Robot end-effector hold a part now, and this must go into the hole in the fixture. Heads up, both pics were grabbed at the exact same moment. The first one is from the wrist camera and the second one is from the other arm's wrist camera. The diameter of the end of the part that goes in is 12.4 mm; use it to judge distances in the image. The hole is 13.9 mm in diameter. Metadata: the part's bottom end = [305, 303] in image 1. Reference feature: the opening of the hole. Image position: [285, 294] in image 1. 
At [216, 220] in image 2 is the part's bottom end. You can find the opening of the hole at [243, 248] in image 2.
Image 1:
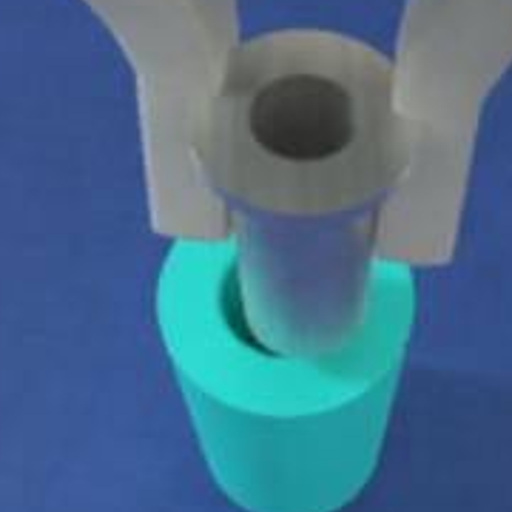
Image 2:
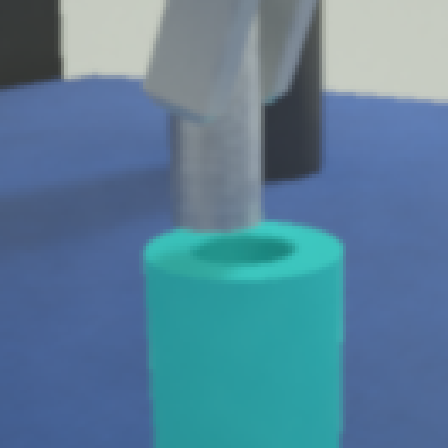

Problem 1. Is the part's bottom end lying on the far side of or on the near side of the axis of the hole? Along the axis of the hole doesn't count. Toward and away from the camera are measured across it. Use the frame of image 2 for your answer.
near side

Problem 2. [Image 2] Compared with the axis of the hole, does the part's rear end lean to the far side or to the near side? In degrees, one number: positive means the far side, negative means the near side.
0

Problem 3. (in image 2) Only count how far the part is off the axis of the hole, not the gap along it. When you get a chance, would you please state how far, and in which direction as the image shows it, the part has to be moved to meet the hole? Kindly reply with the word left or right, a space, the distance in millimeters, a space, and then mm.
right 3.6 mm

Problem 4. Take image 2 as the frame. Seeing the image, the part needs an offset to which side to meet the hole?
The right
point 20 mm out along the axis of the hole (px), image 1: [280, 200]
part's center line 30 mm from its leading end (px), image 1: [303, 139]
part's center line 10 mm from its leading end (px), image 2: [215, 147]
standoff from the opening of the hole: 4.4 mm
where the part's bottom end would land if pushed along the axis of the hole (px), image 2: [217, 251]
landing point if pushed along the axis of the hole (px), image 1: [305, 320]

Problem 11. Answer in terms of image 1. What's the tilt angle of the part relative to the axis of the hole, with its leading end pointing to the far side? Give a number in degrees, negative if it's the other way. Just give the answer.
0

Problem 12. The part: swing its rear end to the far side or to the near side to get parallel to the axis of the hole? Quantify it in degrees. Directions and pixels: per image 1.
0°

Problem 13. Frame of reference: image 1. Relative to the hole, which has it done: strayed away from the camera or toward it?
toward

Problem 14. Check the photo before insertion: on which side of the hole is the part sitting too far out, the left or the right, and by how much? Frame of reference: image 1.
The right, 2.1 mm

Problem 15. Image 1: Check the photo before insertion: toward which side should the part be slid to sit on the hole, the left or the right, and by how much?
The left, 2.1 mm
